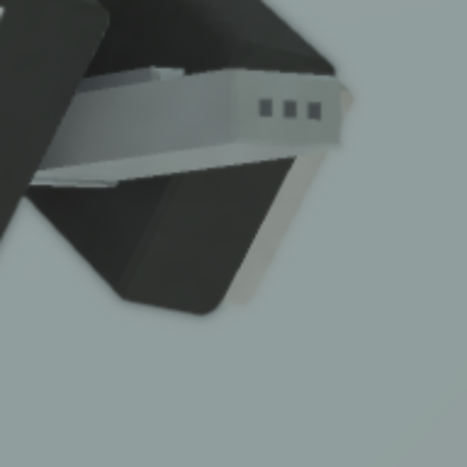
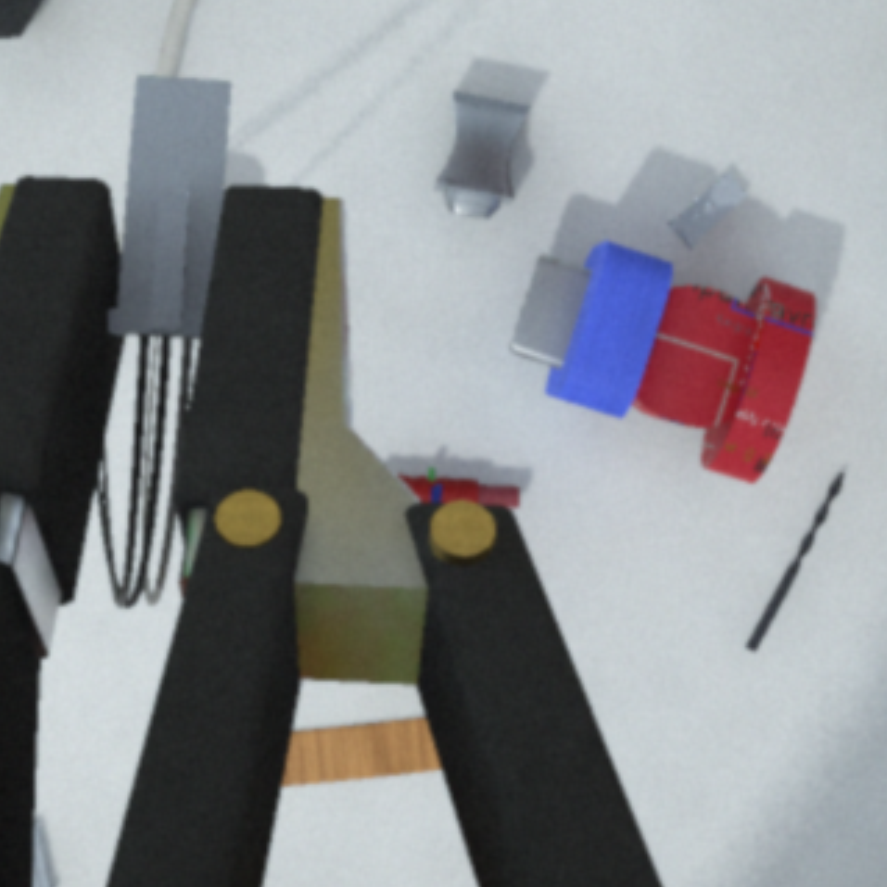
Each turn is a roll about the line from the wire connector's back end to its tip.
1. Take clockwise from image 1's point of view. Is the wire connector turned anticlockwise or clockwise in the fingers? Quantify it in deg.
anticlockwise, 7°
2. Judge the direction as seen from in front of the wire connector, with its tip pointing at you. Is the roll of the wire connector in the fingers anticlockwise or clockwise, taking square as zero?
anticlockwise
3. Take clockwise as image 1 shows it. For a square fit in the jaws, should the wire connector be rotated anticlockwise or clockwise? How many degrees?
clockwise, 7°
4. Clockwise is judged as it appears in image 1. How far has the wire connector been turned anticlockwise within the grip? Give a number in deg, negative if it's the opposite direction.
7
